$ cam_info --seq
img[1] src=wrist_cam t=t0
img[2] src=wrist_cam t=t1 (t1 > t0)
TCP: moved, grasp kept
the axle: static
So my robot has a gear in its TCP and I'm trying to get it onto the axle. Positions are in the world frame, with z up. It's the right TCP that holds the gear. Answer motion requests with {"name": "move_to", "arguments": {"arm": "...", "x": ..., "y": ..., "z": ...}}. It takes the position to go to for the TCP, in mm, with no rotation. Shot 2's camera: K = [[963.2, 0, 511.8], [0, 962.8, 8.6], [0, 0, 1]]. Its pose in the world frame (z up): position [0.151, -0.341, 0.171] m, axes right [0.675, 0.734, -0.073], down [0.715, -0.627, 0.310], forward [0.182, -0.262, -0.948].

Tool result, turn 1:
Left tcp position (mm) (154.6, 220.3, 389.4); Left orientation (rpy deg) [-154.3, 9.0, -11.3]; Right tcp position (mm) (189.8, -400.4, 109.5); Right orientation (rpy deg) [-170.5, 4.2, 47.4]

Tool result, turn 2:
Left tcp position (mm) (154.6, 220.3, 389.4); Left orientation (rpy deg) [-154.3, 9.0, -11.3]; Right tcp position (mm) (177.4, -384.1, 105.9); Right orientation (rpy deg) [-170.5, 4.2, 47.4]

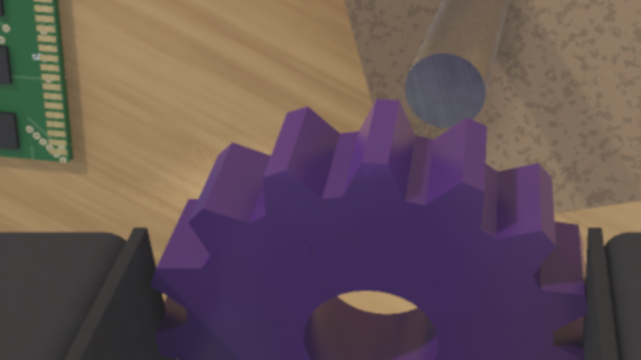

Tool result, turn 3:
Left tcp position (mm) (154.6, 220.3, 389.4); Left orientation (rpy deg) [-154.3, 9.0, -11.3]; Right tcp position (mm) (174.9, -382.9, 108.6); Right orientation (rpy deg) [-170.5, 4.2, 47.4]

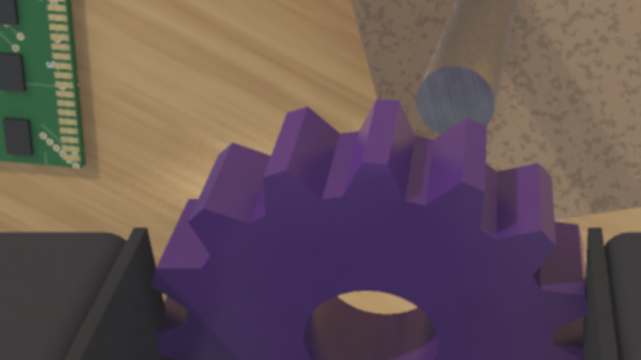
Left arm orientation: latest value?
[-154.3, 9.0, -11.3]
